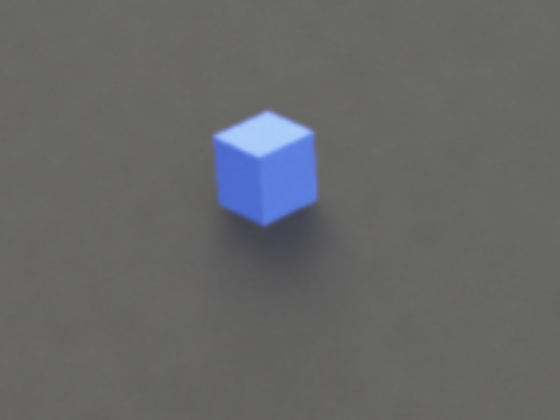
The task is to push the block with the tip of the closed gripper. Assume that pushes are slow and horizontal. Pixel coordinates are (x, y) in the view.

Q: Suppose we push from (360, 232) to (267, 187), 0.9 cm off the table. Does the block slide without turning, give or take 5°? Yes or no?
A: No
